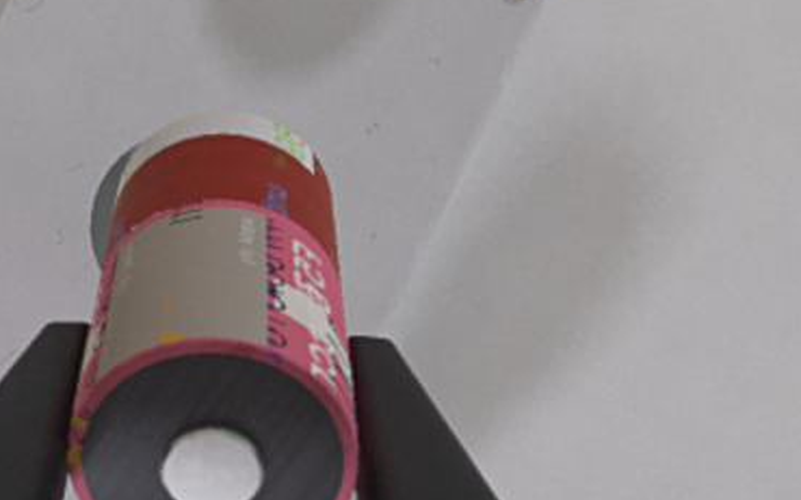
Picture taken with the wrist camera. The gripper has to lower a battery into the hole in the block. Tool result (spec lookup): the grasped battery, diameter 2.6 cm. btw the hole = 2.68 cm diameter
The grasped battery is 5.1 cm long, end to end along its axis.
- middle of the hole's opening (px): (183, 225)
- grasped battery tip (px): (224, 208)
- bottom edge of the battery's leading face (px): (225, 301)
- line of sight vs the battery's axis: 27°
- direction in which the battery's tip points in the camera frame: [0.04, -0.44, 0.90]
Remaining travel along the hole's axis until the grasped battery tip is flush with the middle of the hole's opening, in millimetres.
Can't tell exactly when looking along the axis: probably 25 to 46 mm. A look from the side would help.
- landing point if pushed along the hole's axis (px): (165, 192)
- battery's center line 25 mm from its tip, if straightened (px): (289, 227)
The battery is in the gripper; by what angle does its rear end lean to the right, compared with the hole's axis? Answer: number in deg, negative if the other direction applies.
-15
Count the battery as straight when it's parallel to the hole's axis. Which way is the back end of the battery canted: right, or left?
It's canted left.
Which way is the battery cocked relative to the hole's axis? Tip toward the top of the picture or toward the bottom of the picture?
up
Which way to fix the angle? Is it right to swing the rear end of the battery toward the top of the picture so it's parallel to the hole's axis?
yes
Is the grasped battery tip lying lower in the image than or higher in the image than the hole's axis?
higher
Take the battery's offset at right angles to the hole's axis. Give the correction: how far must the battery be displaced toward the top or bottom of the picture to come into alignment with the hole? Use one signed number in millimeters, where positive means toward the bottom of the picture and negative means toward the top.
+4.7 mm
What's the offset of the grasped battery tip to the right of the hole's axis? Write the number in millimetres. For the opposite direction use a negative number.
-2.6
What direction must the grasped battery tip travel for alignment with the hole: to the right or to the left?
right
